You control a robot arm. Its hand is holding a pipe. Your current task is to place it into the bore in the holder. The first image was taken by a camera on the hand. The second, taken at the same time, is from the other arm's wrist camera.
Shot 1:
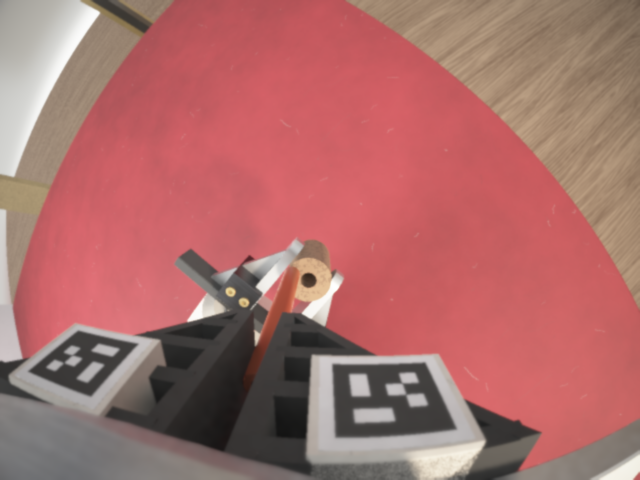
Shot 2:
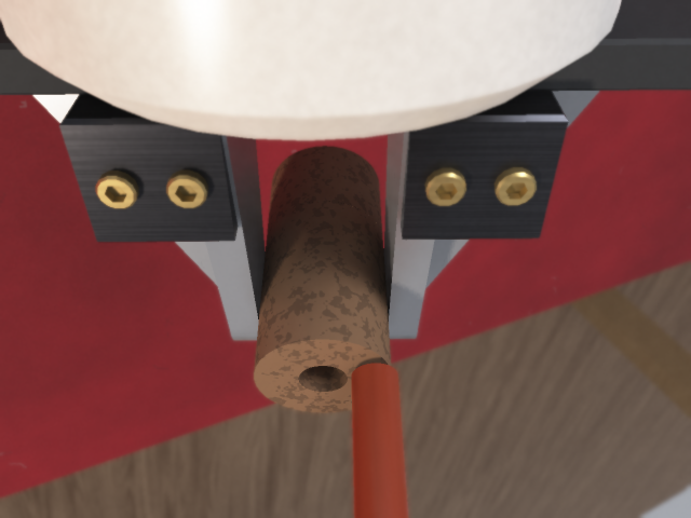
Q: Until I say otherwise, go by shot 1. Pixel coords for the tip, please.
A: (292, 273)

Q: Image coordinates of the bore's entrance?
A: (308, 280)

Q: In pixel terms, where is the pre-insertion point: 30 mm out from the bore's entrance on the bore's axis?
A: (304, 308)

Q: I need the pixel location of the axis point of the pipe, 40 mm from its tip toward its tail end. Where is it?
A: (279, 313)

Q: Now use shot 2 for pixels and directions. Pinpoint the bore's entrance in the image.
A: (323, 379)

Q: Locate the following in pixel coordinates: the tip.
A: (374, 376)

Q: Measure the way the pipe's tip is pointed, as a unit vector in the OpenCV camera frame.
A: [-0.01, -0.75, 0.66]

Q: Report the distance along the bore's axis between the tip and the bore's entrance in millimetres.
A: 1 mm

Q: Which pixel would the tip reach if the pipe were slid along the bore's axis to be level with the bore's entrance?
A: (374, 370)

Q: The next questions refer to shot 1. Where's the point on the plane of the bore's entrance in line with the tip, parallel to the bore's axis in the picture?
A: (292, 273)

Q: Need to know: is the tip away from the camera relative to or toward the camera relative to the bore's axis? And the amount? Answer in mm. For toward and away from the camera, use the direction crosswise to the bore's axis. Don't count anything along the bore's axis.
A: toward, 2 mm
